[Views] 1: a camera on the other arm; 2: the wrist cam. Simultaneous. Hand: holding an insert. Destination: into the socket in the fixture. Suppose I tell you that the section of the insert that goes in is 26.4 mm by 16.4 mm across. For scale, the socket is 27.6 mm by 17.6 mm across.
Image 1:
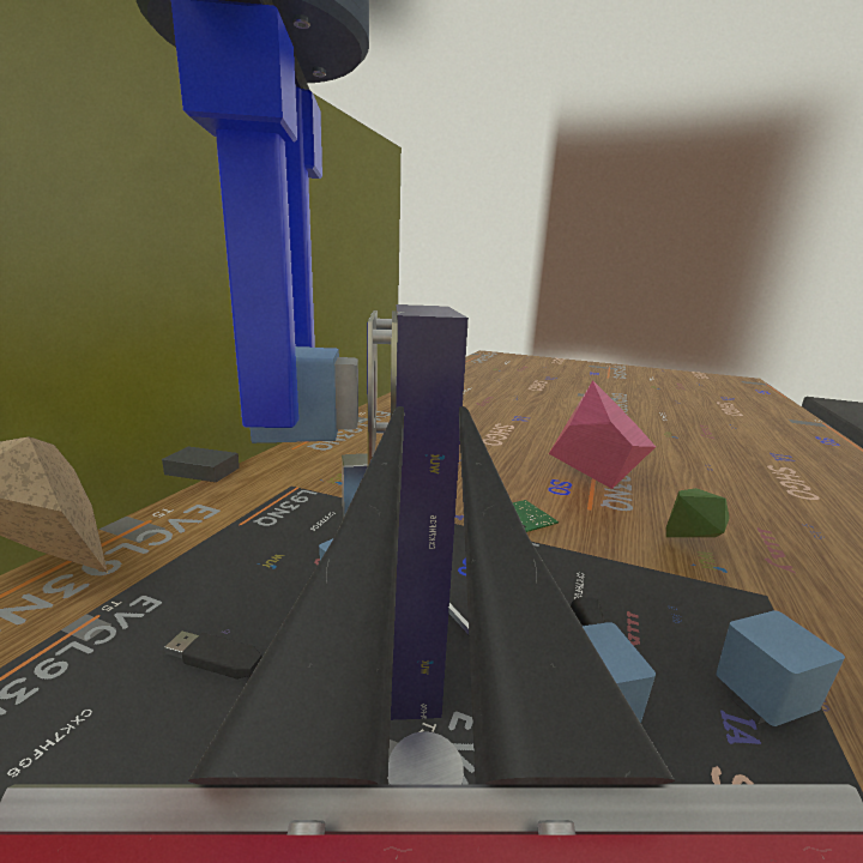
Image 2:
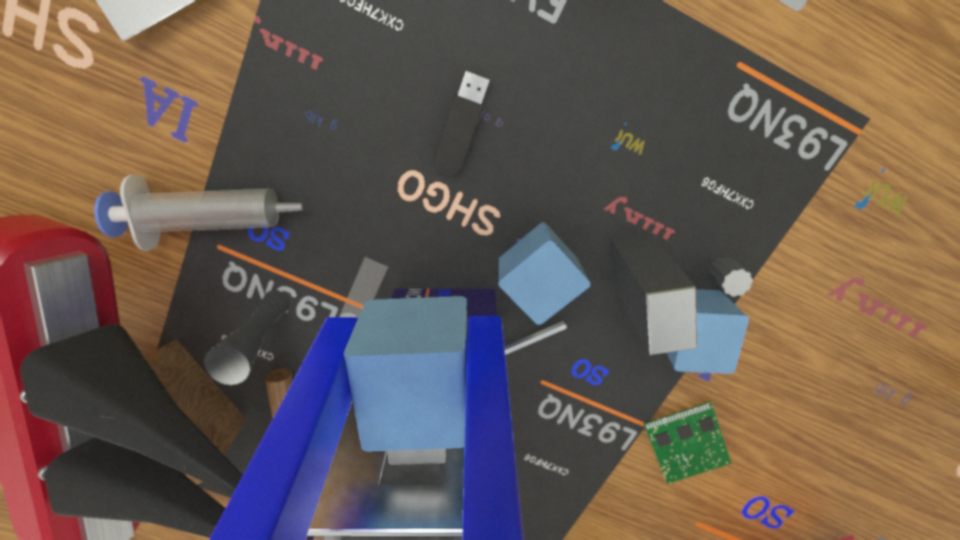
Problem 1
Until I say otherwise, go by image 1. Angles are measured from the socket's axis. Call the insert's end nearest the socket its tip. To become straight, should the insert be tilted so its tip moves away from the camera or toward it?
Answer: It should be tilted so its tip moves toward the camera.

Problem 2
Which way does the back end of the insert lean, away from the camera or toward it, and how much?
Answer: Toward the camera, 2 degrees.

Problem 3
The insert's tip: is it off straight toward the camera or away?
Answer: Away, by 2°.

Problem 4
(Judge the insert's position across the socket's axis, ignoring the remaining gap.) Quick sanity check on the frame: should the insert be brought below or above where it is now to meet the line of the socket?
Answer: Above

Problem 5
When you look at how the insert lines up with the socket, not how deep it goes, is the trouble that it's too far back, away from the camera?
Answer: Yes

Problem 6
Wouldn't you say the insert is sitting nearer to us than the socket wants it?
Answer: No
